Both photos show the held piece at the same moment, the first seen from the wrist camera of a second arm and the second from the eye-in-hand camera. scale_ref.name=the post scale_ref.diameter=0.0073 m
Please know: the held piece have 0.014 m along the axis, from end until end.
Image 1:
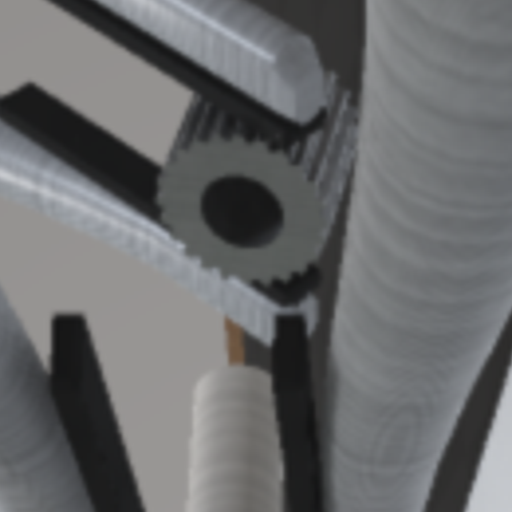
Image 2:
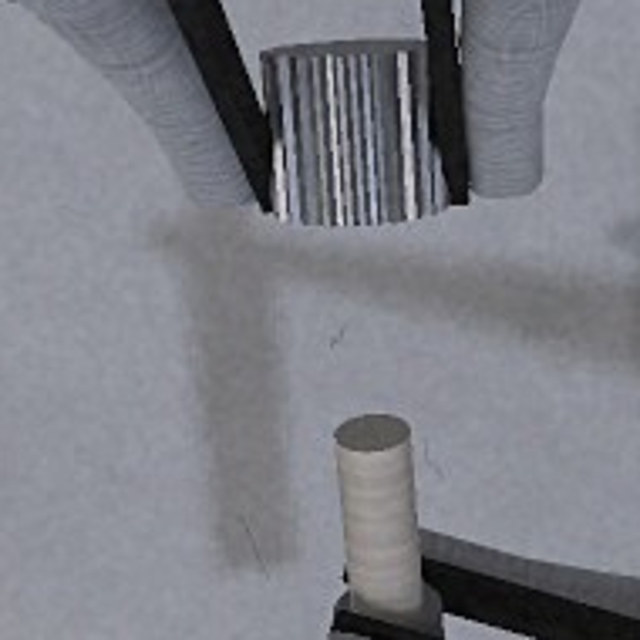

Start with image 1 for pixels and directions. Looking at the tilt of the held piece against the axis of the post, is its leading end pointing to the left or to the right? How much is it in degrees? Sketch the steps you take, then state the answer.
Leading end at (242, 212)
10 mm back along its center line: (266, 144)
If it were straight, that would be at (245, 142)
The difference has a component of 21.7 px to the right
At about 11.12 px/mm, that's 21.7 / 11.12 = 2.0 mm
Its rear end leans asin(2.0 / 10) = 12° that way, so its leading end points to the left
=> Left, 12°
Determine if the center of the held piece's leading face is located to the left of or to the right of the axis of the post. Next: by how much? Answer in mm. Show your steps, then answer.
Leading end at (242, 212), post at (239, 399)
Gap along the axis ≈ 22.8 mm
Pushed straight on, it lands at (234, 391)
Its miss has a component of 5.7 px to the left
Scale that way ≈ 12.46 px/mm
Offset = 5.7 / 12.46 = 0.5 mm
=> Left, 0.5 mm
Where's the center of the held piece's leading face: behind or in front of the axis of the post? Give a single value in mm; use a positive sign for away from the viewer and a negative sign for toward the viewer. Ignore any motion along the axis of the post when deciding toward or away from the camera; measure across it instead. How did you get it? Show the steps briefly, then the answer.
Image 1: leading end at (242, 212), post at (239, 399)
Image 2: leading end at (361, 209), post at (372, 432)
Let g be the gap along the axis, d the offset away from image 1's camera, and s the offset to the right in image 1
s ≈ -0.5 mm
In image 1 it looks 15.9 mm out along the axis: 0.67 g - 0.74 d = 15.9
In image 2 it looks 0.8 mm across the axis (right is positive): -1.0 d + 0.06 s = 0.8
Solving: g = 22.8 mm, d = -0.8 mm
=> -0.8
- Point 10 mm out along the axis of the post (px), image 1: (242, 317)
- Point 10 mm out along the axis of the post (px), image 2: (363, 337)
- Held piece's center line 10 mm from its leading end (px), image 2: (353, 94)
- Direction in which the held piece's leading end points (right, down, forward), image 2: [0.04, 0.96, 0.28]
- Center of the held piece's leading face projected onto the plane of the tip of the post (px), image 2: (380, 434)
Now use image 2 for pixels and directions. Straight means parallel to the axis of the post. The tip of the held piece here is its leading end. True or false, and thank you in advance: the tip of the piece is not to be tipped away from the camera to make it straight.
False
